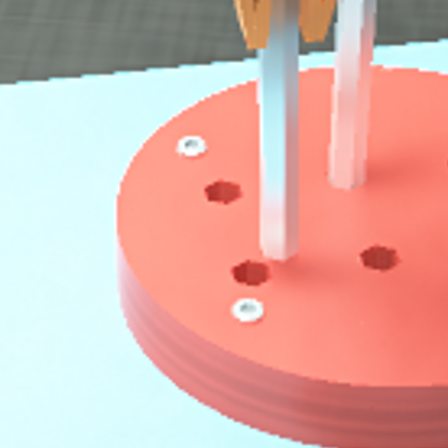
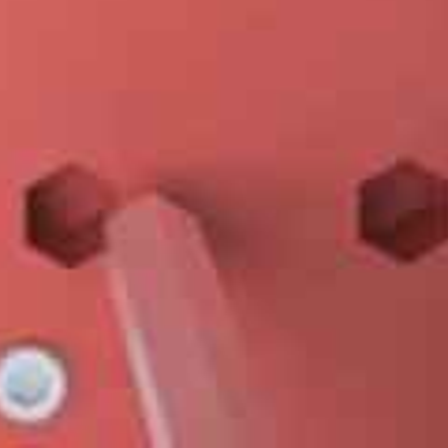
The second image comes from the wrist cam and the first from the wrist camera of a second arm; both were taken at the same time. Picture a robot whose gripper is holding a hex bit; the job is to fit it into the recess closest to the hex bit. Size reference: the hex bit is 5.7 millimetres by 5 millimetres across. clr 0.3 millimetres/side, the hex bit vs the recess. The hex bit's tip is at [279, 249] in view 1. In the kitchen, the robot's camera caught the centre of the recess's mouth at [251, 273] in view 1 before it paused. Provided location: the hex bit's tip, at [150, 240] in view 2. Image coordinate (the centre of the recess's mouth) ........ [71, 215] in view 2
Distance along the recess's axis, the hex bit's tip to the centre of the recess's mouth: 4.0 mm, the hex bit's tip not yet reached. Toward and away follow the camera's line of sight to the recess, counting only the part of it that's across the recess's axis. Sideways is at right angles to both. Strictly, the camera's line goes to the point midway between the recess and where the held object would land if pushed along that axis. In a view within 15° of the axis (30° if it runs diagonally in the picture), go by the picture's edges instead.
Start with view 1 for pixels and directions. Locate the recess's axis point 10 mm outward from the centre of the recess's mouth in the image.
[253, 218]

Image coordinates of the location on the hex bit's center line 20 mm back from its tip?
[278, 141]

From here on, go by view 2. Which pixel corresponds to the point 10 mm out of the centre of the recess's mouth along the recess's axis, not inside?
[95, 268]

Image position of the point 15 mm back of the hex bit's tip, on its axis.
[182, 340]

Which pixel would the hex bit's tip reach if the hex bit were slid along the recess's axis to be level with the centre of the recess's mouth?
[139, 220]

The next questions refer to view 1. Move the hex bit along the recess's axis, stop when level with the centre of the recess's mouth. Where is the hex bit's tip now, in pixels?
[278, 271]

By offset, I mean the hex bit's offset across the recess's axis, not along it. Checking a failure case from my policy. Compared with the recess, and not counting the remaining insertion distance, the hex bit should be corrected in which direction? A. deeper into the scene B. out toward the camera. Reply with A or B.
B

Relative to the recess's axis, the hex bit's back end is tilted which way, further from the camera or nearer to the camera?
nearer

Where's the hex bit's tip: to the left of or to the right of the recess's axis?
right

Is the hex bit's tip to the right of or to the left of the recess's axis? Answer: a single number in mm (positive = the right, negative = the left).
3.9

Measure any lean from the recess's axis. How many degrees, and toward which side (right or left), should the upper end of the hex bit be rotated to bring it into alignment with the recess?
2° to the right

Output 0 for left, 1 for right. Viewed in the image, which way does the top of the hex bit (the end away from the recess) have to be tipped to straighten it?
1

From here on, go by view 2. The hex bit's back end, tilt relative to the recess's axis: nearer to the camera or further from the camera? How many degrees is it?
1° further
